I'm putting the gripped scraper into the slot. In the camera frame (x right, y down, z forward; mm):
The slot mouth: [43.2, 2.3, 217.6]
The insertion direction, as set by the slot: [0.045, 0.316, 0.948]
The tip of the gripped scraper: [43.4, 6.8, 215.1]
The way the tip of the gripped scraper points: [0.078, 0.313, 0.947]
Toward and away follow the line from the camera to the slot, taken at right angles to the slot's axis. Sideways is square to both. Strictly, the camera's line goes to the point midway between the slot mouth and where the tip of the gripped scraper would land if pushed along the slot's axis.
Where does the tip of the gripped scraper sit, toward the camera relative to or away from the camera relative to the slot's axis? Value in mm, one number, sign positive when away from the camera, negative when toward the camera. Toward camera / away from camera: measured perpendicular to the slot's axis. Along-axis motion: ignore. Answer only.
-4.4

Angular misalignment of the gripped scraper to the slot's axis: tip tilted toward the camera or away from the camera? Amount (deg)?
1.0° away

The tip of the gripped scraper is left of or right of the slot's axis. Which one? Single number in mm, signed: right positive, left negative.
2.5

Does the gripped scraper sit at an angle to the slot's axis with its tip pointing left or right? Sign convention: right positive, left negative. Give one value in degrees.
1.6
